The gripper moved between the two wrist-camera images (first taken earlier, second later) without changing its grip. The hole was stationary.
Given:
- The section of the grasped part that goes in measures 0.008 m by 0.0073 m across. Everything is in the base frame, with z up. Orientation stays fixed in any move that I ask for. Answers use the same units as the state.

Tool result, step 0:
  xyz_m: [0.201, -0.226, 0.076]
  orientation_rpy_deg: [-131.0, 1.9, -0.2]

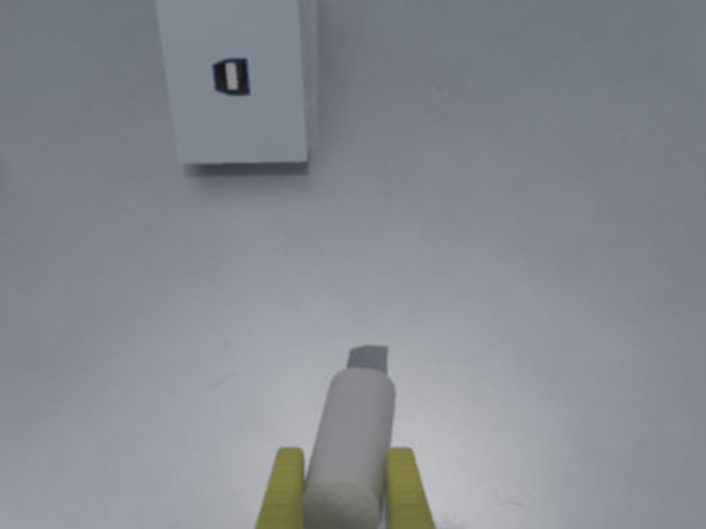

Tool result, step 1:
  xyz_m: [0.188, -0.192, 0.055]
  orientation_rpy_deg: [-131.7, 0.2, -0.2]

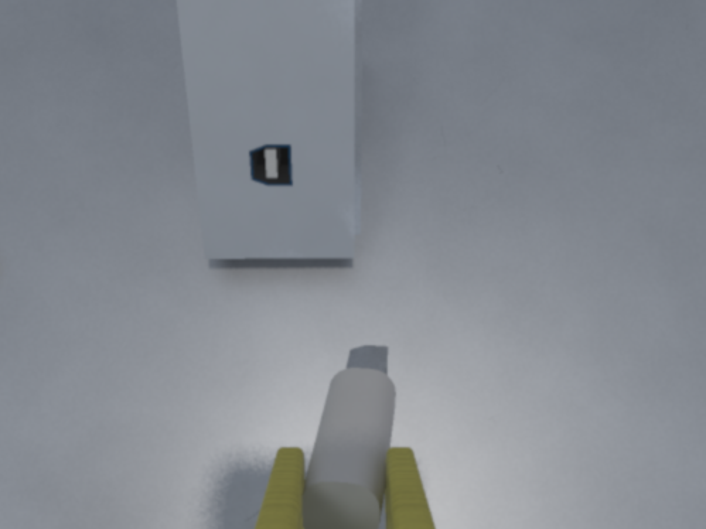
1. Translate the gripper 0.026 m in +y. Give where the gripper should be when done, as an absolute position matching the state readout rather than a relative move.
[0.188, -0.166, 0.055]
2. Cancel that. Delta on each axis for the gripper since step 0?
[-0.013, 0.034, -0.021]
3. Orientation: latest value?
[-131.7, 0.2, -0.2]
